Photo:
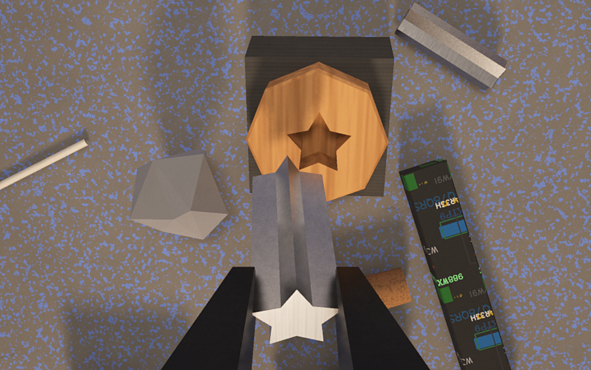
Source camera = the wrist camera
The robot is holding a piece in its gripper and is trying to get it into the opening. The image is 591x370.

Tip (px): (287, 184)
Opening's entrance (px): (318, 145)
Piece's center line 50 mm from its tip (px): (294, 281)
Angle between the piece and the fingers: 13.0 degrees
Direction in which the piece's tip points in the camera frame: [-0.05, -0.64, 0.77]
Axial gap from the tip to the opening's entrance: 24.0 mm
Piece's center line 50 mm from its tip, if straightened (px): (275, 246)
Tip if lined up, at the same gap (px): (317, 164)

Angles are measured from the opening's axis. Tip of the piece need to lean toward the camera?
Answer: No

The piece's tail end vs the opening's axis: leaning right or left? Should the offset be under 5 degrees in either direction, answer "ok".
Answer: Right

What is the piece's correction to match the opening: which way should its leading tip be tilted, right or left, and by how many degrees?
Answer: Right, 8.6 degrees

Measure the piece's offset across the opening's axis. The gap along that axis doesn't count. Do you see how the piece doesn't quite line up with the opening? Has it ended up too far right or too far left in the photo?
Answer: It's ended up too far left.

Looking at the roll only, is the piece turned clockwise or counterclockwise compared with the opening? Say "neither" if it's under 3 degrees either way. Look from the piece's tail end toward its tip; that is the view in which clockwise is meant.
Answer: neither

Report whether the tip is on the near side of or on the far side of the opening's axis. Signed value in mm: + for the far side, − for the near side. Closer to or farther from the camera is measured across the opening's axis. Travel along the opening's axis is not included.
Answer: +10.4

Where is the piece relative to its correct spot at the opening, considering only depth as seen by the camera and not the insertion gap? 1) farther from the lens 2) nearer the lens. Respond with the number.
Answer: 1
